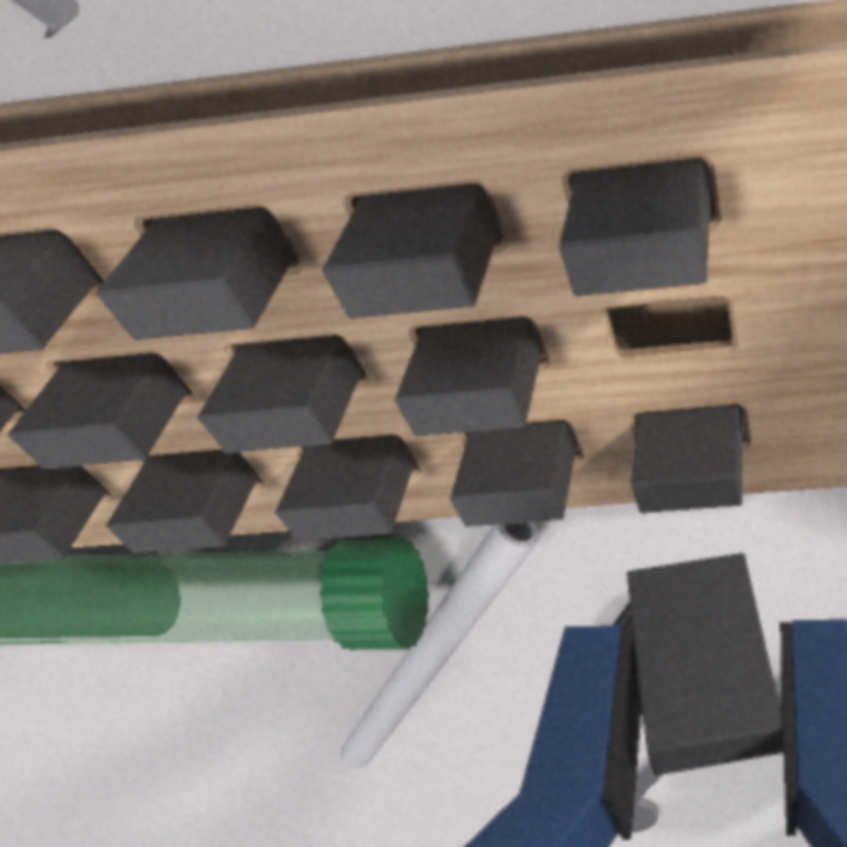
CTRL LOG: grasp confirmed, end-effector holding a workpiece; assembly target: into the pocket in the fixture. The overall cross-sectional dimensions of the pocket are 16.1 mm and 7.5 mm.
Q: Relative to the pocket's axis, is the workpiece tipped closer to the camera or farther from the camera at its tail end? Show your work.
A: If it were straight, the workpiece would be seen about 51° from end-on
It's seen about 49° from end-on
Its tail end leans 51 - 49 = 2° closer to the camera, so its leading end points farther from the camera
Answer: closer

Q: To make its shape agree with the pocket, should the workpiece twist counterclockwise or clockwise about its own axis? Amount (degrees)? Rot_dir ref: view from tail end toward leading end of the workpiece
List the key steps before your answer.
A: Across its leading end, its midline runs from (629, 584) to (745, 566)
Matched to the pocket, that would run from (629, 587) to (745, 563)
So it's rolled about 4° clockwise
Answer: 4 degrees counterclockwise

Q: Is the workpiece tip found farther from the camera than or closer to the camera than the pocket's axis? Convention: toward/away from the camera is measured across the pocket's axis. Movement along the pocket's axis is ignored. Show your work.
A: Leading end at (687, 575), pocket at (669, 330)
Gap along the axis ≈ 29.2 mm
Pushed straight in, it lands at (695, 420)
Its miss has a component of 87.0 px farther from the camera
Scale that way ≈ 5.97 px/mm
Offset = 87.0 / 5.97 = 14.6 mm
Answer: farther

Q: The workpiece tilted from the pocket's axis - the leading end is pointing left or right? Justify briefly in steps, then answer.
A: Leading end at (687, 575)
20 mm back along its center line: (711, 710)
If it were straight, that would be at (680, 714)
The difference has a component of 29.7 px right
At about 9.01 px/mm, that's 29.7 / 9.01 = 3.3 mm
Its tail end leans asin(3.3 / 20) = 9° that way, so its leading end points left
Answer: left
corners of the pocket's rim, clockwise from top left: (602, 311), (727, 298), (734, 349), (616, 360)
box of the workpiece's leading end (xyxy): [625, 549, 746, 600]
